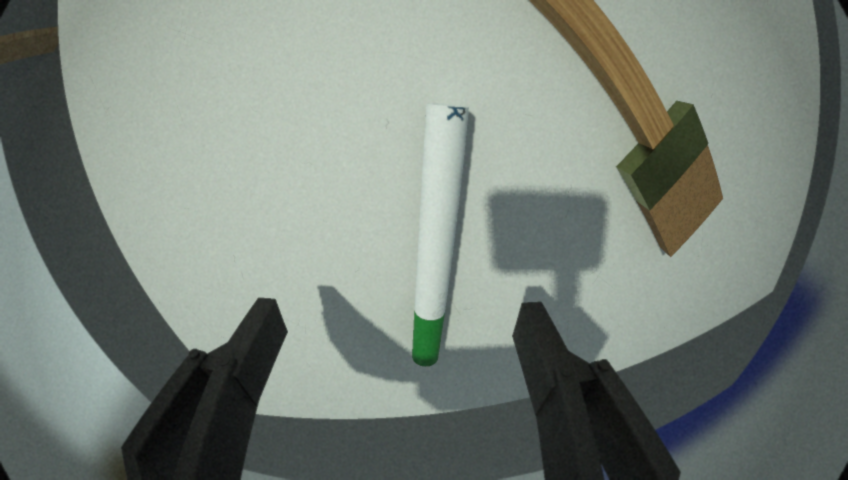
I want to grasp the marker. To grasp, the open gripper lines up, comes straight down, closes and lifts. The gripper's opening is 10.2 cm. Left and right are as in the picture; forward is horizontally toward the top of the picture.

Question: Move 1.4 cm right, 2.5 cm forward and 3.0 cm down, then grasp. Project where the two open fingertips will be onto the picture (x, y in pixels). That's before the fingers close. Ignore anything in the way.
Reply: [319, 234] and [537, 236]

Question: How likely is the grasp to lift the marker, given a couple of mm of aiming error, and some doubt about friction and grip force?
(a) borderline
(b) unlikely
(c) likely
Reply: c
